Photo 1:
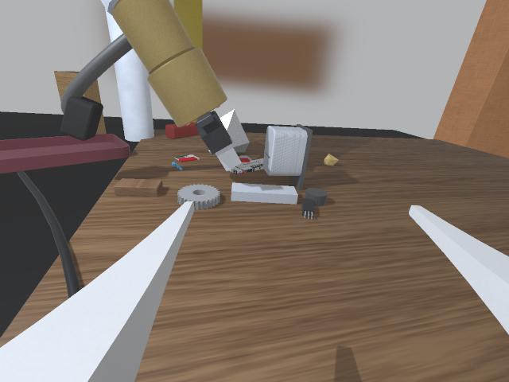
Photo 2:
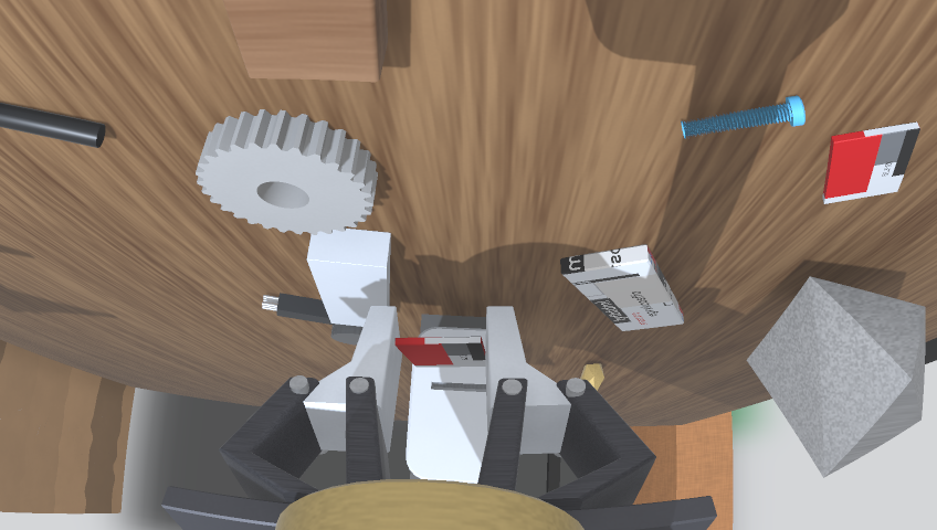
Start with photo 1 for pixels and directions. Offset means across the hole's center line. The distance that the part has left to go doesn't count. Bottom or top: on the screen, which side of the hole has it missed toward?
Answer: bottom
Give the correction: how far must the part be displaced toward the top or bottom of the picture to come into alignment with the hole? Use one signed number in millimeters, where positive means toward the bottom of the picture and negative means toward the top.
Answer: -5.2 mm
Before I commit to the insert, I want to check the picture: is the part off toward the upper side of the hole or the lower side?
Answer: It's off toward the lower side in the picture.
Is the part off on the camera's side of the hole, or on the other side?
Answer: the camera's side
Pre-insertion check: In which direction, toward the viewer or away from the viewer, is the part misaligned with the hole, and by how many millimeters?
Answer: Toward the viewer, 2.7 mm
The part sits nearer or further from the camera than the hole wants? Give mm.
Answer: Nearer, 2.7 mm.
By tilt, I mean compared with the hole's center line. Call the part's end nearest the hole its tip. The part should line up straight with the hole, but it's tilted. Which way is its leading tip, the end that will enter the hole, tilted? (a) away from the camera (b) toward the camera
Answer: a
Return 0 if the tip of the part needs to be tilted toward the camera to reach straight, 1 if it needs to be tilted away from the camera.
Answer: 0
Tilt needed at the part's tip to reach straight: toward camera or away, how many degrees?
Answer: Toward, 5°
